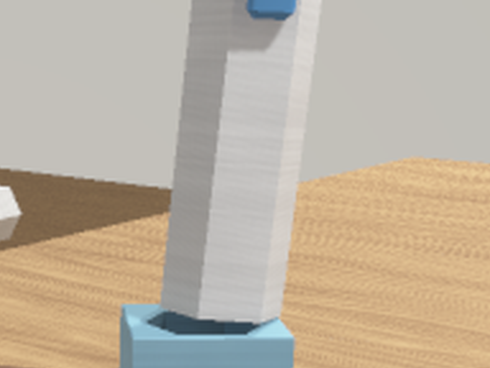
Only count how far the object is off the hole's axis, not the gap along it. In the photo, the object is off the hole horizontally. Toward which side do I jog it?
The left side
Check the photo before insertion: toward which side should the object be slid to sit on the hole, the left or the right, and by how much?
The left, 4.3 mm
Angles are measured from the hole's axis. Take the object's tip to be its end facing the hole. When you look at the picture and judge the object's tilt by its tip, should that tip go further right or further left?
The tip should go further right.
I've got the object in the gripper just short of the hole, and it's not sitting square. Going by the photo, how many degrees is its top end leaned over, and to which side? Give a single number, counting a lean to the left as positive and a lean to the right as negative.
-3.7°
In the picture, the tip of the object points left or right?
left
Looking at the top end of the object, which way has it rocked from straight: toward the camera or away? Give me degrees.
Away from the camera, 5.4°
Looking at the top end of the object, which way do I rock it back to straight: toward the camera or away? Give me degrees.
Toward the camera, 5.4°
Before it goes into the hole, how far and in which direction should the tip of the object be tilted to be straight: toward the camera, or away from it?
5.4° away from the camera
